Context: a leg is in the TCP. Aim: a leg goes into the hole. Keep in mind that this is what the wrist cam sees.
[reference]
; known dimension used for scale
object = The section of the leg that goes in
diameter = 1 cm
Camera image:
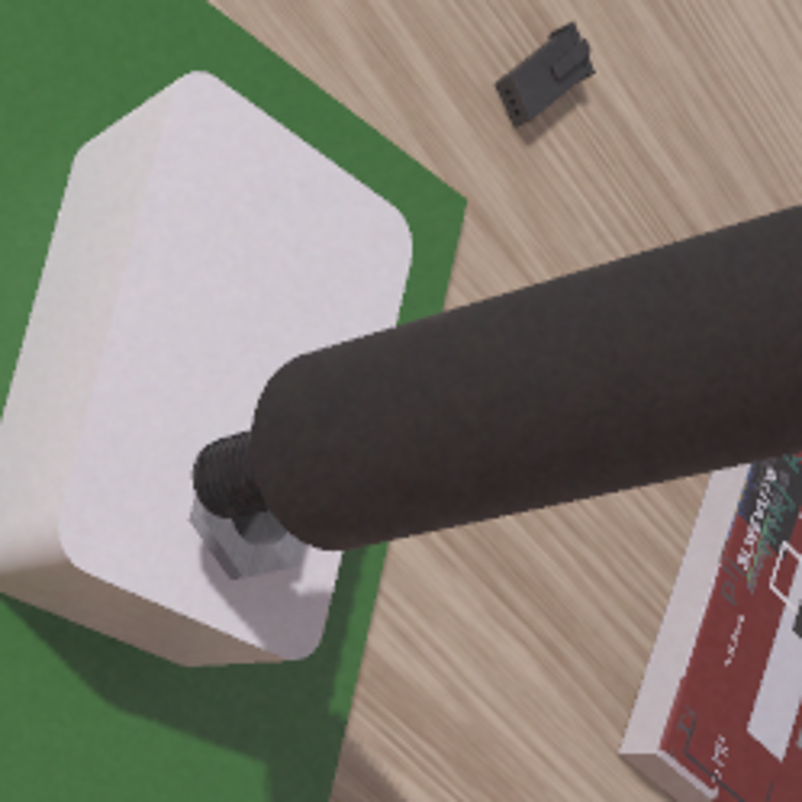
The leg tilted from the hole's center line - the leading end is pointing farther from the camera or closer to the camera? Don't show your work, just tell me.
farther

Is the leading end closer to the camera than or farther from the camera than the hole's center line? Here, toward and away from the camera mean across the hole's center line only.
closer

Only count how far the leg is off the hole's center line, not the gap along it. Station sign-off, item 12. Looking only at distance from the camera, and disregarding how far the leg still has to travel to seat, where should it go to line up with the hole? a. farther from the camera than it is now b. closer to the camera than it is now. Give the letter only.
a
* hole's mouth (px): [261, 506]
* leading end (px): [223, 479]
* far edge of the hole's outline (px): [291, 499]
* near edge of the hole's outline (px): [230, 514]
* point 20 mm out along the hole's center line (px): [363, 484]
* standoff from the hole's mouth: 9 mm
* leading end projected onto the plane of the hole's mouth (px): [180, 490]
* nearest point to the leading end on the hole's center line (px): [305, 497]
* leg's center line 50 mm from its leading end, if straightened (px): [548, 398]
